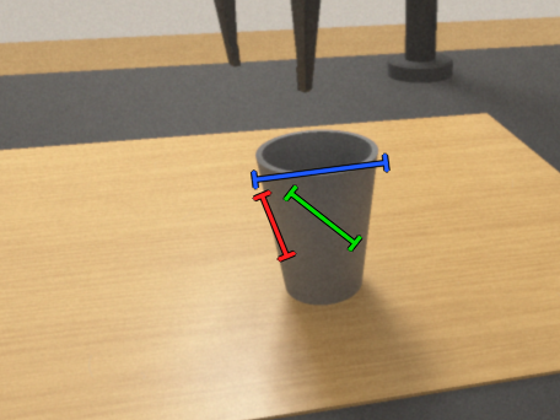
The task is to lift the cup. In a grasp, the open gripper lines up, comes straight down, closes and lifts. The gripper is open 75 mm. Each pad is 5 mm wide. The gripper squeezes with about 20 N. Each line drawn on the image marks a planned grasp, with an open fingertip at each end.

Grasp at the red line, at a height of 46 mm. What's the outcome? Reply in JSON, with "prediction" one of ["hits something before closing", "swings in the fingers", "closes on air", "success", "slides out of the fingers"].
{"prediction": "slides out of the fingers"}
